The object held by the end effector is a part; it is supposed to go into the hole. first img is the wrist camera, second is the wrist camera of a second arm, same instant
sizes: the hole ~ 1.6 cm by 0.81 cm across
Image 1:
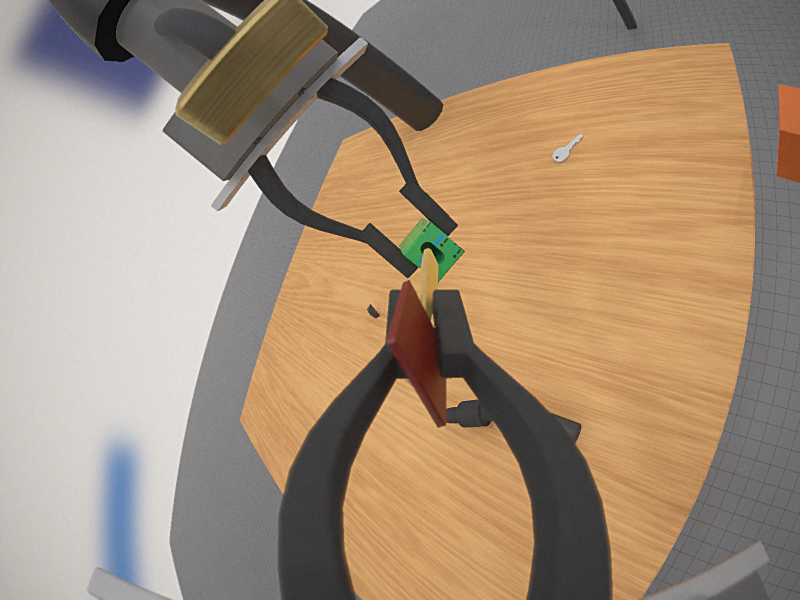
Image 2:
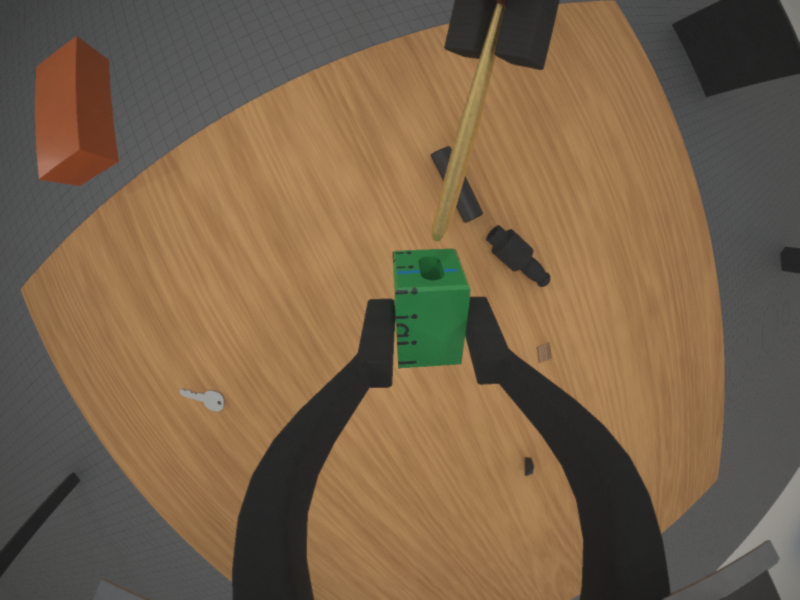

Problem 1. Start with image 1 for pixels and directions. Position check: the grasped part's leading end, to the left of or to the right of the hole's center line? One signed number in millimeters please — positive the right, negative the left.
-3.0
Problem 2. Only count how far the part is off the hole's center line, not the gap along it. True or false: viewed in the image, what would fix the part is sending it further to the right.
True
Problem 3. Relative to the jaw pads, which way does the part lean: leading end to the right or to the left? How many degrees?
Right, 5°
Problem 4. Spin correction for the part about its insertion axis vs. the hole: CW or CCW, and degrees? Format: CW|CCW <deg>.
CCW 24
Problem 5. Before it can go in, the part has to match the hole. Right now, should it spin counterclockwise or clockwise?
counterclockwise
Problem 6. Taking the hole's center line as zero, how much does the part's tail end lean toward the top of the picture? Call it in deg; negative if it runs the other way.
-7
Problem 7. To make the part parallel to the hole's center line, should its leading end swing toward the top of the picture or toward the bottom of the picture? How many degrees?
Down, 7°
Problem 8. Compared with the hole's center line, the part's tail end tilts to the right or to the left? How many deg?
Left, 10°
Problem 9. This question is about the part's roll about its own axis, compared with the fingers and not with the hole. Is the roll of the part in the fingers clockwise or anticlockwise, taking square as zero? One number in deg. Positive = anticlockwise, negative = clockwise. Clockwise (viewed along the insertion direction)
26
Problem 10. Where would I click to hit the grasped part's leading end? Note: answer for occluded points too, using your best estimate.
[431, 256]
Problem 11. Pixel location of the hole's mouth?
[432, 253]
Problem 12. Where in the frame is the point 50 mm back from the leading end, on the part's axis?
[427, 292]
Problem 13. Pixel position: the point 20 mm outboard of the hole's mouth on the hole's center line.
[438, 259]
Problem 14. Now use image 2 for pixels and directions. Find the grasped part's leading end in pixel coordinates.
[438, 236]
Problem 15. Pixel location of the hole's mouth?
[431, 267]
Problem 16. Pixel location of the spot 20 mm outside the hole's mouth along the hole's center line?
[432, 214]
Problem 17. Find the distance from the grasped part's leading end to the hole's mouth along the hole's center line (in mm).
13.3 mm
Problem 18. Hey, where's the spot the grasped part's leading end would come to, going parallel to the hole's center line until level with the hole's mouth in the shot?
[437, 271]
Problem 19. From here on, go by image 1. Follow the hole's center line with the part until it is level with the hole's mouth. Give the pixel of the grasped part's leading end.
[427, 252]
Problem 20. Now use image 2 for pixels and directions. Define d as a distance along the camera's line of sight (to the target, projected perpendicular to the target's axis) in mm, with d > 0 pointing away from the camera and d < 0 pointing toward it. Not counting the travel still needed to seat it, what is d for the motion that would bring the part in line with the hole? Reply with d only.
2.1
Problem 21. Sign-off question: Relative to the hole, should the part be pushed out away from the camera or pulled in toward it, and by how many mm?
Out away from the camera, 2.1 mm
